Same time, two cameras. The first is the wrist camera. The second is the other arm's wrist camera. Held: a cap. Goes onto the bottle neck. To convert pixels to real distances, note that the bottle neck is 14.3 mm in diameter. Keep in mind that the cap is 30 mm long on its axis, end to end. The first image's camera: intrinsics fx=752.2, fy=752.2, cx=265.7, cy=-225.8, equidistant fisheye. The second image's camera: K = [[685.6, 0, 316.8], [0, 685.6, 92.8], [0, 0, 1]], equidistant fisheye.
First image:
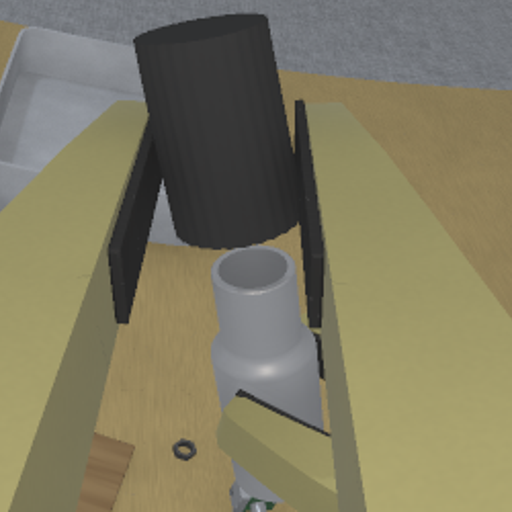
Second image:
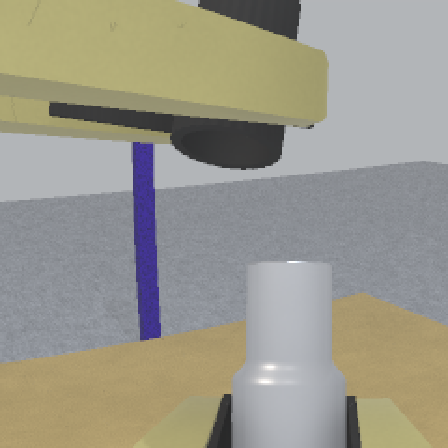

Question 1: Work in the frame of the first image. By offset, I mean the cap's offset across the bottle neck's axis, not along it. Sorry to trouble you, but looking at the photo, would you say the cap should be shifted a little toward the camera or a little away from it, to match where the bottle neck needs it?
away

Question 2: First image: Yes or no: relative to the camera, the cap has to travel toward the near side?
No

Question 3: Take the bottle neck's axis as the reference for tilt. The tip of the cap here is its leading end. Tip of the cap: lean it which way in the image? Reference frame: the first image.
Left

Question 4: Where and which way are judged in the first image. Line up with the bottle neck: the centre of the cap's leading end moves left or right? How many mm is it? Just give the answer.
Right, 1.1 mm

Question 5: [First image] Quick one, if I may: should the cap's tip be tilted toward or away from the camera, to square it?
Away

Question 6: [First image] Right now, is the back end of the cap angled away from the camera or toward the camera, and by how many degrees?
Away from the camera, 10 degrees
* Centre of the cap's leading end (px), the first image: (239, 220)
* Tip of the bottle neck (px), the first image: (252, 267)
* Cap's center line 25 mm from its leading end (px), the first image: (206, 61)
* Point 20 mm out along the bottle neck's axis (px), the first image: (241, 172)
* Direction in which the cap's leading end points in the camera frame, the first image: [0.18, 0.97, -0.16]
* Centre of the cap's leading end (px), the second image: (225, 148)
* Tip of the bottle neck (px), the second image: (289, 264)
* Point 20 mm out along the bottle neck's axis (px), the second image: (290, 149)
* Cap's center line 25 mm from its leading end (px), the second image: (246, 22)
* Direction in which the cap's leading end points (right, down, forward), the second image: [-0.10, 0.88, -0.46]
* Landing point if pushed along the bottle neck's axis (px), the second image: (222, 260)
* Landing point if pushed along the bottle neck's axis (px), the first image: (252, 312)
